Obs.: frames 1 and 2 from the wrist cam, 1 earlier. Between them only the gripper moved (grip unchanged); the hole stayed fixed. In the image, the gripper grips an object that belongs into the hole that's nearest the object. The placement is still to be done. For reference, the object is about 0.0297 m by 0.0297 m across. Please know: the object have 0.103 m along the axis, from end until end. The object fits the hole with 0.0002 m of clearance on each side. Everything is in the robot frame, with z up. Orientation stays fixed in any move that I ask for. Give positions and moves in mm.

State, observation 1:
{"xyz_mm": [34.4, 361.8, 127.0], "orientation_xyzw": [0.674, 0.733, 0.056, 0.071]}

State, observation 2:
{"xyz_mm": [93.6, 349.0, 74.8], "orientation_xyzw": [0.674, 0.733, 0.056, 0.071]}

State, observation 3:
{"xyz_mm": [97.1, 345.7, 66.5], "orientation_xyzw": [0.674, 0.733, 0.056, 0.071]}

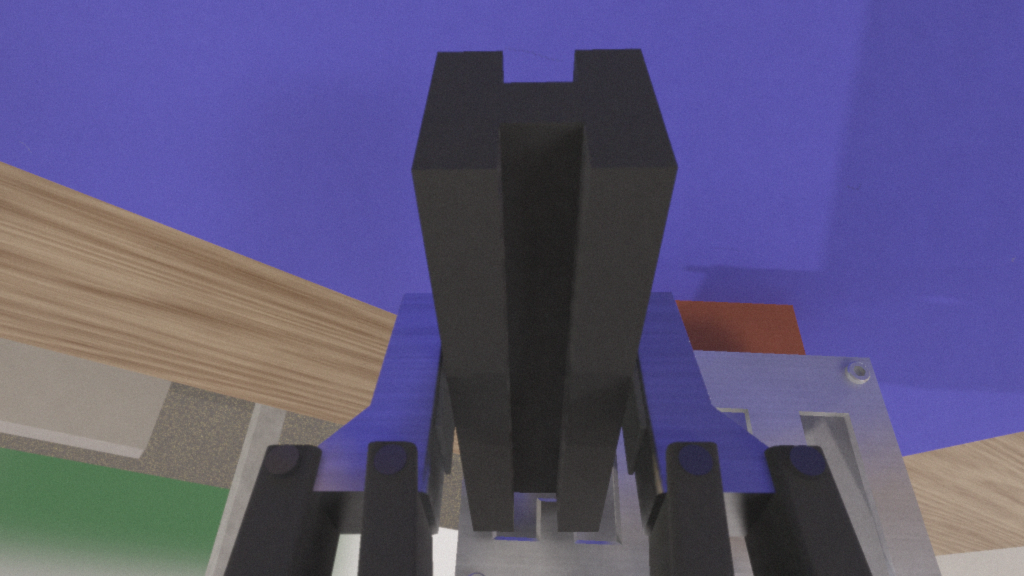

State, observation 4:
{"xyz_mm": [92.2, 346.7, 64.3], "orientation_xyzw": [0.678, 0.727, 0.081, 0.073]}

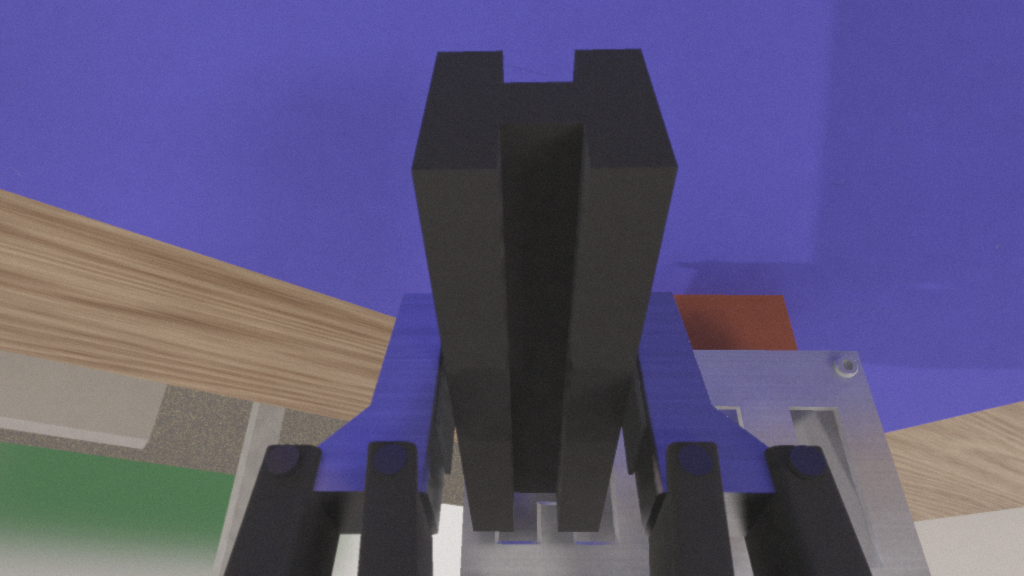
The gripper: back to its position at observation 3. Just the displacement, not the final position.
[4.9, -1.0, 2.2]
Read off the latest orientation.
[0.678, 0.727, 0.081, 0.073]
